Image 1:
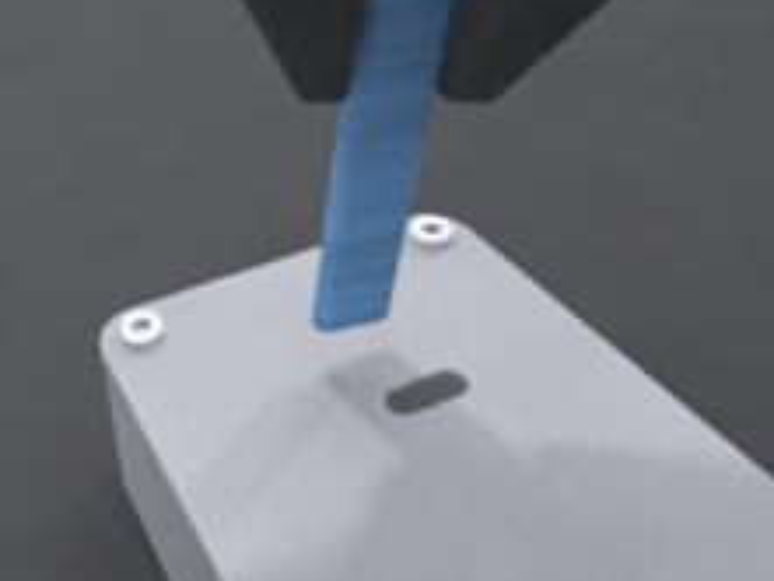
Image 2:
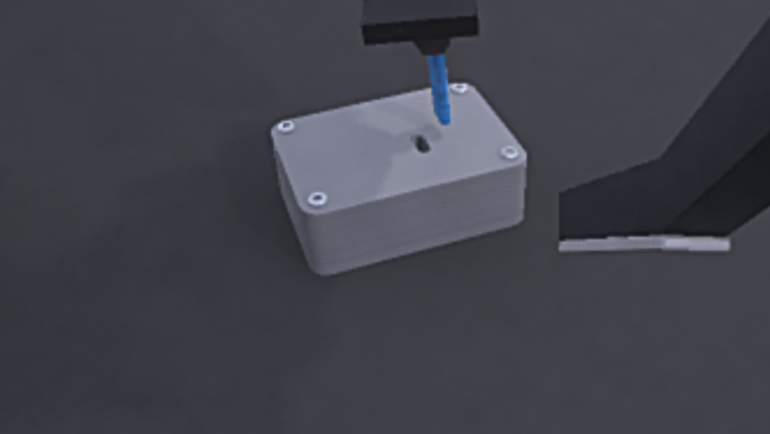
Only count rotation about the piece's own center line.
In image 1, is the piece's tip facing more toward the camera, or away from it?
away

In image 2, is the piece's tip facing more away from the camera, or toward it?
away

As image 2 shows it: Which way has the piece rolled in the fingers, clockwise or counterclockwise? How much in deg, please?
counterclockwise, 18 degrees
